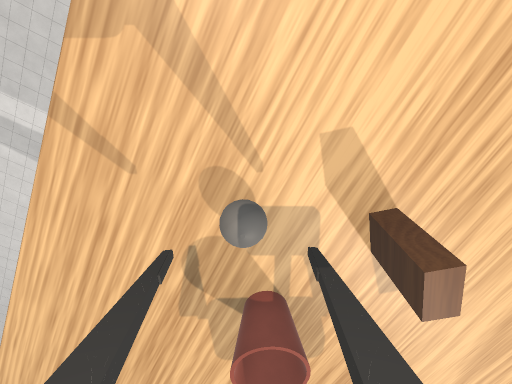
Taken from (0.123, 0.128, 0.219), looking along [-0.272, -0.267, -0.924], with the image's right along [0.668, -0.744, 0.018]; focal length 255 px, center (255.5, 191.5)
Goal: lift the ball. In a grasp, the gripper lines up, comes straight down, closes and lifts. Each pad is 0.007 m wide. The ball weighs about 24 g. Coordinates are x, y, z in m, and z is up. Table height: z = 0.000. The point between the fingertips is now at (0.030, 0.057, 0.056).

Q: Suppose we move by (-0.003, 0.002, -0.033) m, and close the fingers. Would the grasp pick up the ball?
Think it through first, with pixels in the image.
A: Open fingertips: (179, 231) and (296, 229)
Their height above the table: 0.023 m
Way in: clear.
The fingers overlap it by 0.019 m from their tips.
Width at the pads: 0.041 m
Once gripped, the pads press on it about 15° from head-on.
Weight: about 24 g
Center of mass: (243, 223), 0.006 m horizontally from the middle of where it's gripped
The pads can hold that.
Answer: Yes
